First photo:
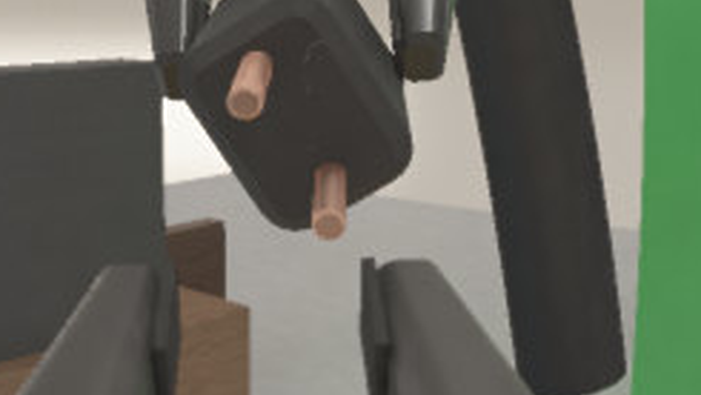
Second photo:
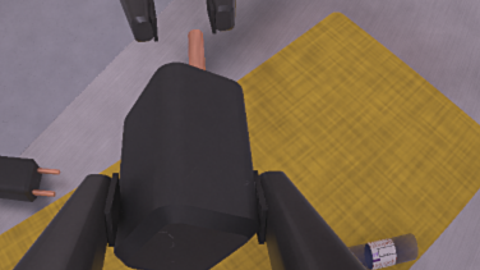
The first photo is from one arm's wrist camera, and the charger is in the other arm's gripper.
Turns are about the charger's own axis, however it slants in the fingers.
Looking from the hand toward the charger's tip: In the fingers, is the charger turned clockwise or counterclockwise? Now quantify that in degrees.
27° clockwise
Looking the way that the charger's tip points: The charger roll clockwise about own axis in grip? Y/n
Yes
